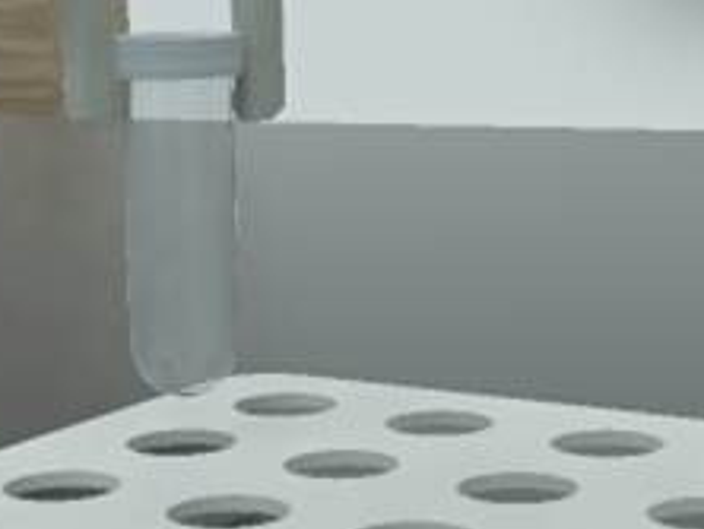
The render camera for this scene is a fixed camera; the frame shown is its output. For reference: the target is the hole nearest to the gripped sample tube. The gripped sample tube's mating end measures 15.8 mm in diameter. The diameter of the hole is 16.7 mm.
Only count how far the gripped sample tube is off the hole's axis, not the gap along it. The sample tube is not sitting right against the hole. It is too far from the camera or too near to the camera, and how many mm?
Too near to the camera, by 4.8 mm.

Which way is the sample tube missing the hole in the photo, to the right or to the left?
It's missing it to the right.

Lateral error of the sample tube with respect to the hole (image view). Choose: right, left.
Right

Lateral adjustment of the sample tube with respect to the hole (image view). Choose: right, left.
Left
